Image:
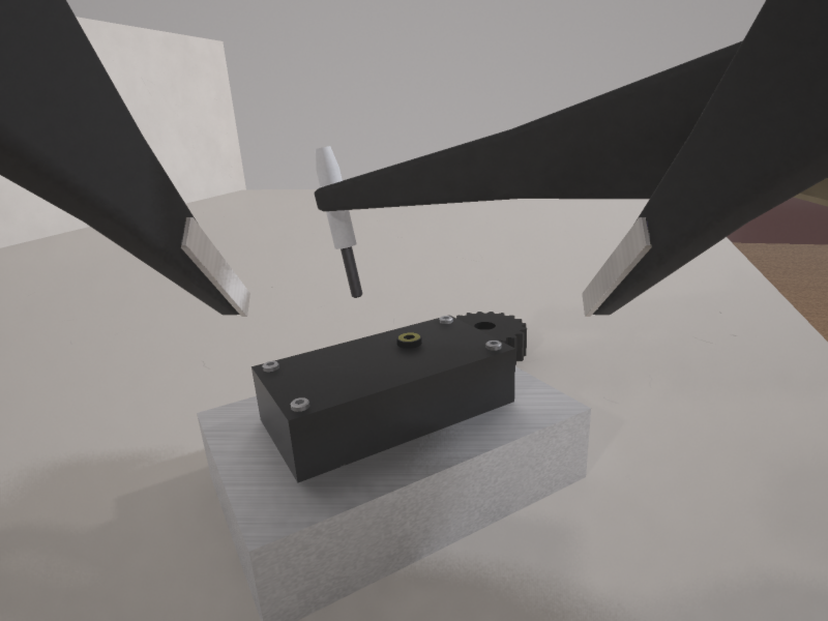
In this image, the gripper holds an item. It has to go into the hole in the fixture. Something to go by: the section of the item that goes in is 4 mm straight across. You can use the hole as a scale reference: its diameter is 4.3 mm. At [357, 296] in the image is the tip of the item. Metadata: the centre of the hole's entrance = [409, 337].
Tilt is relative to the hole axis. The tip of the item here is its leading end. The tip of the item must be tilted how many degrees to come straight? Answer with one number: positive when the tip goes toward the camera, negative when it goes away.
-4°
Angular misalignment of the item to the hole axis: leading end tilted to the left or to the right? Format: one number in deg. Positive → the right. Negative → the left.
+8
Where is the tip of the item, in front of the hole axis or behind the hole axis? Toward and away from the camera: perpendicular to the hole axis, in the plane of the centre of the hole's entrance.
In front
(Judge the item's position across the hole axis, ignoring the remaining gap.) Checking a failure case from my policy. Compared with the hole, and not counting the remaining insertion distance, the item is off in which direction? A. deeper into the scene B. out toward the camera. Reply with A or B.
B
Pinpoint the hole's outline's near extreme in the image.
[409, 339]
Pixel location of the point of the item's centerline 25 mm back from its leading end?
[341, 225]
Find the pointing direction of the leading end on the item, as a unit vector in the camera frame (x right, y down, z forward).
[0.19, 0.94, 0.30]
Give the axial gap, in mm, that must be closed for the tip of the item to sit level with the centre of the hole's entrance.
18.9 mm
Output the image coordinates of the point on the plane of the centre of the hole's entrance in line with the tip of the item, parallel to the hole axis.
[362, 346]
